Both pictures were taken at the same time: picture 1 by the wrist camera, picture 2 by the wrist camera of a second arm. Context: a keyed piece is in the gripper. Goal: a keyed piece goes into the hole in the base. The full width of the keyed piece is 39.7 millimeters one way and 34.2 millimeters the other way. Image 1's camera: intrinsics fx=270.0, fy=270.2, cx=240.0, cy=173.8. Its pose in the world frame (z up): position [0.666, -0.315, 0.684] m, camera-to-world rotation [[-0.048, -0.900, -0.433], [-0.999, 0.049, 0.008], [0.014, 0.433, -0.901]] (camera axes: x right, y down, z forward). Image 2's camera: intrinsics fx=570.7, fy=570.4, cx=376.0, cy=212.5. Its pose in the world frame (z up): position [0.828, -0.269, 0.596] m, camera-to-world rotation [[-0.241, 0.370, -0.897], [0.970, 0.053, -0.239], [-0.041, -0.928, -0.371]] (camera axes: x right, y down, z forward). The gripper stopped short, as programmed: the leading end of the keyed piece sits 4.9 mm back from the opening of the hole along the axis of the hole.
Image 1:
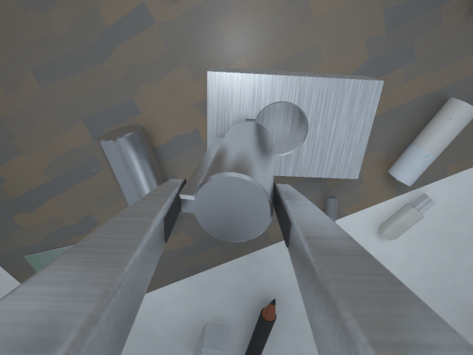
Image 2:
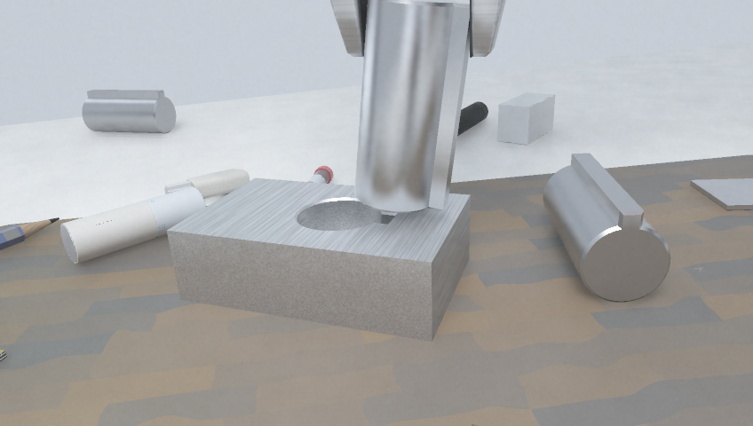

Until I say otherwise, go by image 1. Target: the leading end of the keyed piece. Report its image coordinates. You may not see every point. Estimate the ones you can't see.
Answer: (248, 145)

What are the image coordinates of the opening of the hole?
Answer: (280, 129)

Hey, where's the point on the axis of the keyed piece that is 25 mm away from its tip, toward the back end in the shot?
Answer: (244, 159)

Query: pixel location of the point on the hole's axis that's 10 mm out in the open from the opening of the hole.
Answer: (282, 134)

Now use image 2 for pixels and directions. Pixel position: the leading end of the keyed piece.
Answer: (394, 197)

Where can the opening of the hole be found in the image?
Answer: (339, 213)

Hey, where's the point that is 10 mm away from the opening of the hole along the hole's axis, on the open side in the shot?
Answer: (337, 191)

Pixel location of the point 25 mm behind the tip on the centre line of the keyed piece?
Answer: (399, 142)

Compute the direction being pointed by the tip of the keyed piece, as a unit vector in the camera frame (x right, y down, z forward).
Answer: [-0.08, 0.91, 0.41]

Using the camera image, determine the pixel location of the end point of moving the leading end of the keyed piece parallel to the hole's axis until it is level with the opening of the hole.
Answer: (394, 208)

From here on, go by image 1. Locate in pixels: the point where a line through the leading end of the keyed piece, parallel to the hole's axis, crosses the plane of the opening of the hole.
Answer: (248, 143)

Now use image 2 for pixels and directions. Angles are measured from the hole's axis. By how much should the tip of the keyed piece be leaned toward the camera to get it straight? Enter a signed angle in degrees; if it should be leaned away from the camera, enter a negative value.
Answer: 3°

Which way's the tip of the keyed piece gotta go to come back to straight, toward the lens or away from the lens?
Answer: Toward

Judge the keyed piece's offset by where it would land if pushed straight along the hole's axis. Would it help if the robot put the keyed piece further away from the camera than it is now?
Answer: No

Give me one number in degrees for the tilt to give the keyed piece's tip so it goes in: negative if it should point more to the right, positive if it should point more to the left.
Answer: -7°
